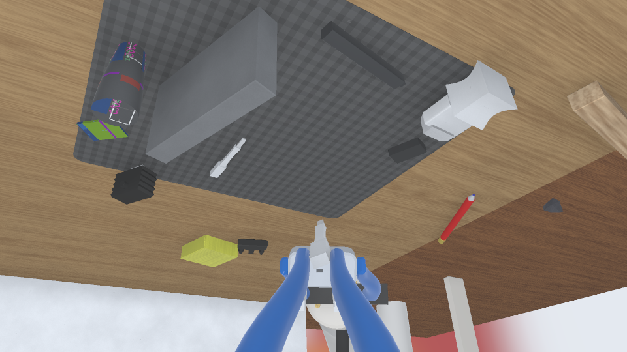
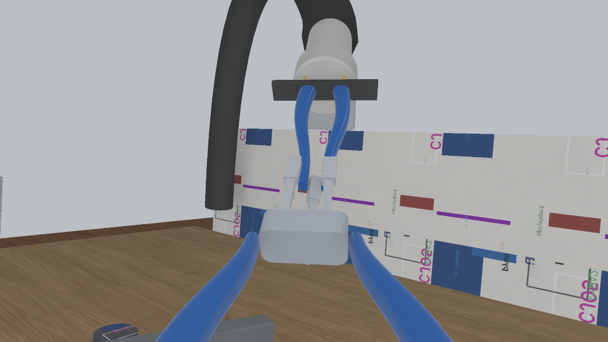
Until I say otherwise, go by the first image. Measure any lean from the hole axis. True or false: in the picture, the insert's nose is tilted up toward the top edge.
True
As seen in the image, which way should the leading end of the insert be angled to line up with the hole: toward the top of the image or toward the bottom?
bottom
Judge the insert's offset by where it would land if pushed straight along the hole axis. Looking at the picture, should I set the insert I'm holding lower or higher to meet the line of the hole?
lower
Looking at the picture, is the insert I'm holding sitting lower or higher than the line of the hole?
higher
